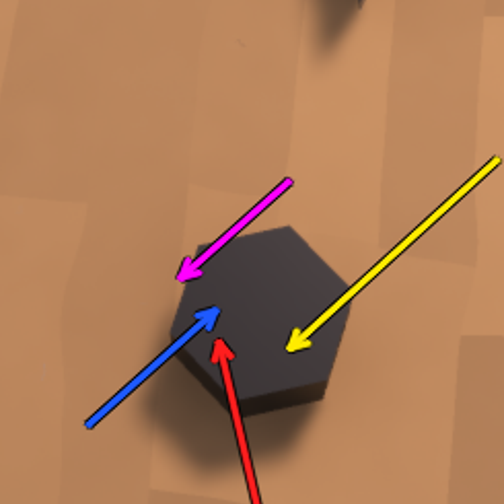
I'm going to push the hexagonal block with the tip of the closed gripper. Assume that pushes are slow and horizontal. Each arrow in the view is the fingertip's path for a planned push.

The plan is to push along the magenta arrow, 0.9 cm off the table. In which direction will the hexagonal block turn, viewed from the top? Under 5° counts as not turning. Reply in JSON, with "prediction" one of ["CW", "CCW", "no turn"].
{"prediction": "CCW"}
